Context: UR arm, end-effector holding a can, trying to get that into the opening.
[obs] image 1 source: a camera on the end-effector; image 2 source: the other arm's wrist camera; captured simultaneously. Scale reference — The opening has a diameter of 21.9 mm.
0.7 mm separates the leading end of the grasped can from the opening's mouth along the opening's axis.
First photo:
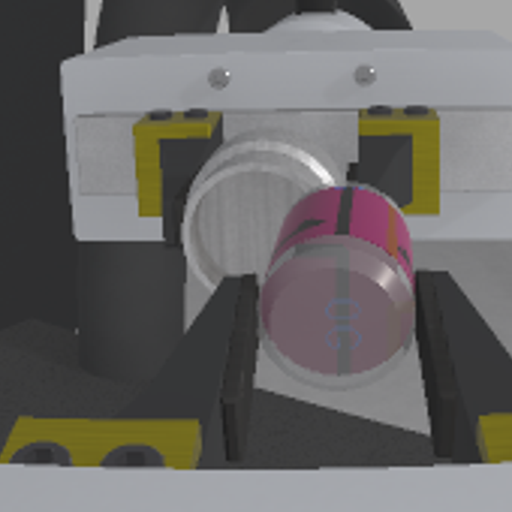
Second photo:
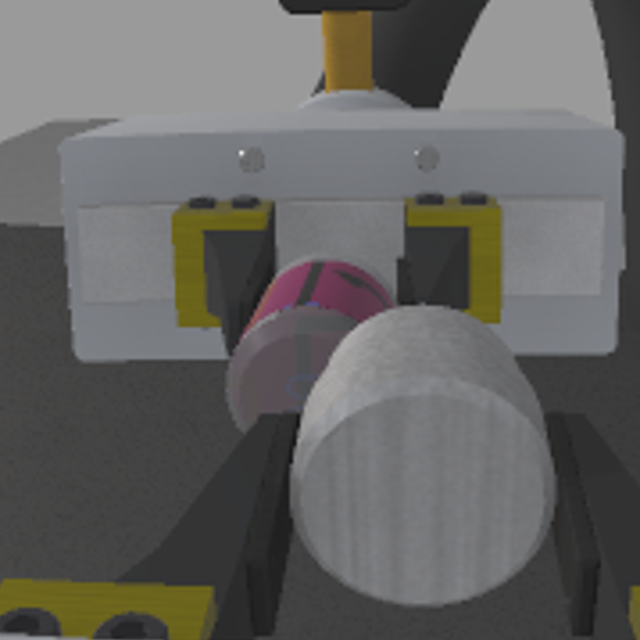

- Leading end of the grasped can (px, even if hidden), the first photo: [345, 239]
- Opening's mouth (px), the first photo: [257, 237]
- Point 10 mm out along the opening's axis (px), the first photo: [249, 257]
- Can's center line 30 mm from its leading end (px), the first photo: [335, 322]
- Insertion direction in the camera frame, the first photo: [0.07, -0.26, 0.96]
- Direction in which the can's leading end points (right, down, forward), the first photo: [0.09, -0.32, 0.94]
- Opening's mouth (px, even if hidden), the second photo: [422, 399]
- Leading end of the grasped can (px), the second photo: [306, 399]
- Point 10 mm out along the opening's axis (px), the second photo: [422, 365]
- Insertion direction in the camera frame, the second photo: [0.00, 0.41, -0.91]
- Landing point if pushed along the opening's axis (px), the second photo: [305, 401]
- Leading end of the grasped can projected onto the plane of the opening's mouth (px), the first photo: [345, 238]

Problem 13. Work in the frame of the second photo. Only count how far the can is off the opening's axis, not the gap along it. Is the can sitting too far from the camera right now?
Yes

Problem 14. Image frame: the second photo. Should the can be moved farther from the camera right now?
No

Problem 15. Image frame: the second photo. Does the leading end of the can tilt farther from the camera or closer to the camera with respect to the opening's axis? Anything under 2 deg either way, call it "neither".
Closer

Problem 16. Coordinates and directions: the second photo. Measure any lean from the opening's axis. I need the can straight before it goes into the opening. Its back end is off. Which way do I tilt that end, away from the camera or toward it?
Toward the camera.

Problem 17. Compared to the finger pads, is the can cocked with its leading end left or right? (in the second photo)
Left
